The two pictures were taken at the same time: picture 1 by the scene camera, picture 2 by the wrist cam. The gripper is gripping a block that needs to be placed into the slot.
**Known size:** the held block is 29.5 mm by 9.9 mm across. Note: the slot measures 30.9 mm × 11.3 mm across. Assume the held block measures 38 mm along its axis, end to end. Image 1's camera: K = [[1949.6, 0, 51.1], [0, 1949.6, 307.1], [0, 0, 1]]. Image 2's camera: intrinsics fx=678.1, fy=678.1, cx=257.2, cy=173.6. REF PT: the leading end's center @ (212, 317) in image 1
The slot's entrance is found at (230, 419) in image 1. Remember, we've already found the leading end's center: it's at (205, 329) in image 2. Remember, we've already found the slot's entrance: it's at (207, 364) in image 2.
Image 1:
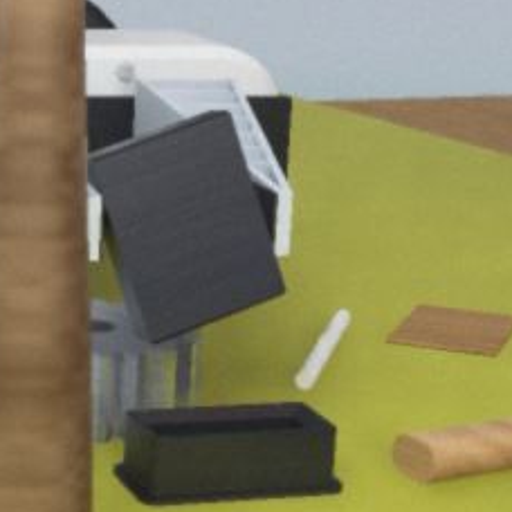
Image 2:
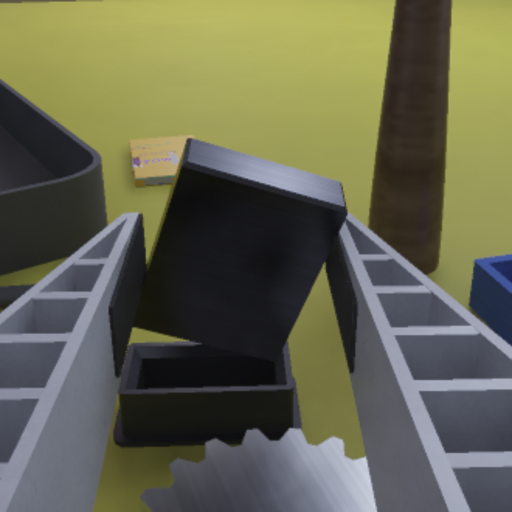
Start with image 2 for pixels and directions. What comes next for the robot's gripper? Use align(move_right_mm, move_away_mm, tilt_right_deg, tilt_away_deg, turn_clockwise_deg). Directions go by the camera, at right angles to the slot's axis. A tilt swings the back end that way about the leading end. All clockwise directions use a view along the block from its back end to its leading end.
align(0.2, 11.7, -18, 10, -1)
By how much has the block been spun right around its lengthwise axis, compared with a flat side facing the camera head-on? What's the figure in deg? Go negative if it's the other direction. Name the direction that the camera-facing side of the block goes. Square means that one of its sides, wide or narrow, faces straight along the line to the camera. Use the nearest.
11
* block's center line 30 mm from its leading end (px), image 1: (166, 174)
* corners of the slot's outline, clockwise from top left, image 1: (146, 414), (293, 407), (315, 424), (165, 432)
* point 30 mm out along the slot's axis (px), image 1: (239, 269)
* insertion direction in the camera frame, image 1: [-0.03, 0.97, 0.24]
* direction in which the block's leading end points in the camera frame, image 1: [0.31, 0.93, 0.17]
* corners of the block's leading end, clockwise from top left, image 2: (140, 298), (270, 331), (271, 361), (133, 327)
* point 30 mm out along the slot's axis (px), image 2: (202, 246)
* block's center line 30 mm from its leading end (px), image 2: (252, 210)
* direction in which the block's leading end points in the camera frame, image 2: [-0.32, 0.82, 0.48]
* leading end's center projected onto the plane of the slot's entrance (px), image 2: (207, 400)
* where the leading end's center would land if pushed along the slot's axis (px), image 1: (207, 402)
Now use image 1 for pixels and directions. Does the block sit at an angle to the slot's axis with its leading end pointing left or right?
right
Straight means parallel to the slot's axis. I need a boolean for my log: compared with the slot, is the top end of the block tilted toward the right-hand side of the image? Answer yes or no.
no
